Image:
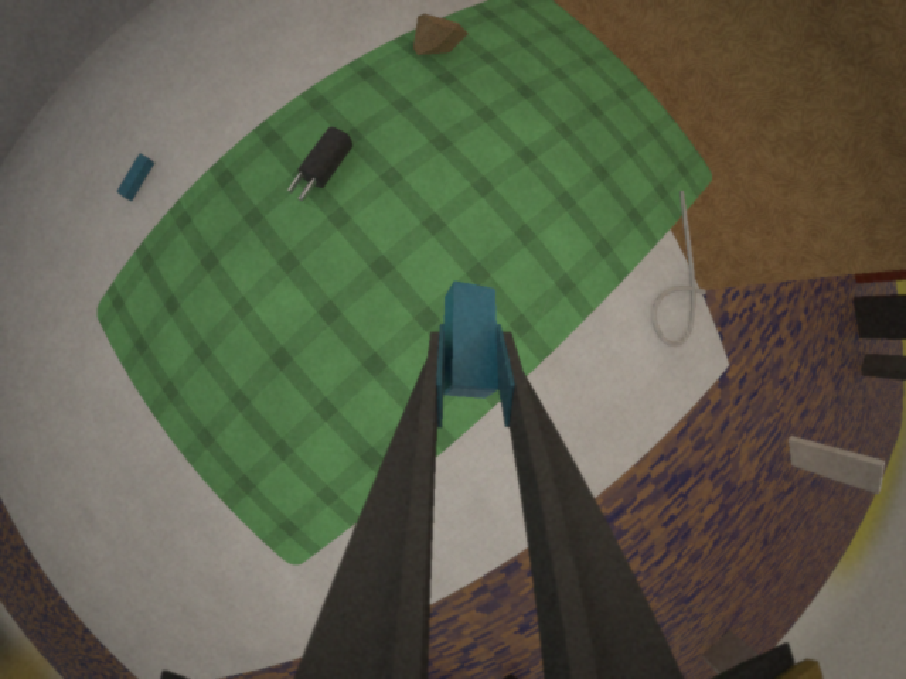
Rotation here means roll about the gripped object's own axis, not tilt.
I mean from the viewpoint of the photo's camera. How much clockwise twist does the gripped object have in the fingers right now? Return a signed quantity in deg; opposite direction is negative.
17
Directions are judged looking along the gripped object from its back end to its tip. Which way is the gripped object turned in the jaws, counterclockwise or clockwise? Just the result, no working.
clockwise
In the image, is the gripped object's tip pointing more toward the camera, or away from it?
away
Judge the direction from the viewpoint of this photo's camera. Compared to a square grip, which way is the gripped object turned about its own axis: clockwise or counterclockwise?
clockwise
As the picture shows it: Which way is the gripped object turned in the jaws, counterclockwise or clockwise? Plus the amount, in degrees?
clockwise, 17°
